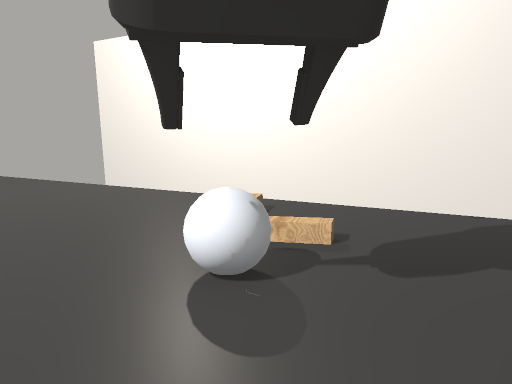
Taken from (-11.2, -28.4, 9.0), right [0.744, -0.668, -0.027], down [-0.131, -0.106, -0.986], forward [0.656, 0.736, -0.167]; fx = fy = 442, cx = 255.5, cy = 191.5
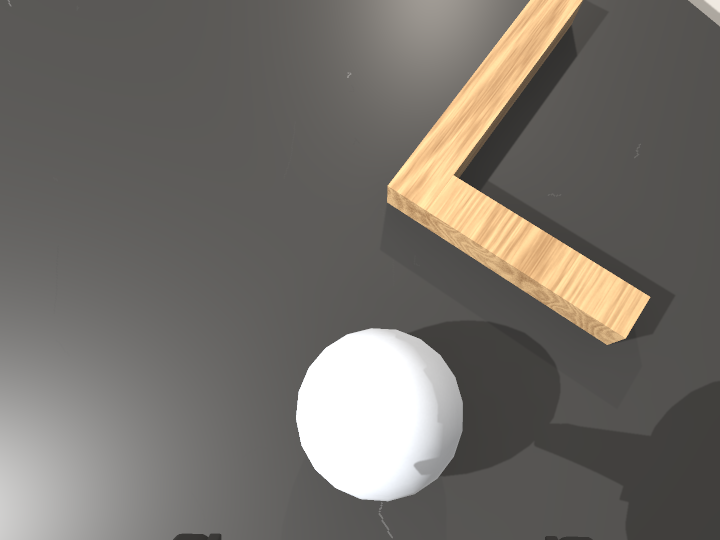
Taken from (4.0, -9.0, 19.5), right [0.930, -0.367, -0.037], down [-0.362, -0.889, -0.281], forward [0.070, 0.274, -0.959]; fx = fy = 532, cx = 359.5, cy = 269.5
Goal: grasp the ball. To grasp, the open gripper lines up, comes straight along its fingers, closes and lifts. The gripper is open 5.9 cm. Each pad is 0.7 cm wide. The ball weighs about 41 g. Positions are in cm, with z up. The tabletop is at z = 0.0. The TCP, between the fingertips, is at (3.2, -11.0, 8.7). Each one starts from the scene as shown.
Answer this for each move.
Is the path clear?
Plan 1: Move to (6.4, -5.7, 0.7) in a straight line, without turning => No
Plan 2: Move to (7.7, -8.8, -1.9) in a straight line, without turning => No
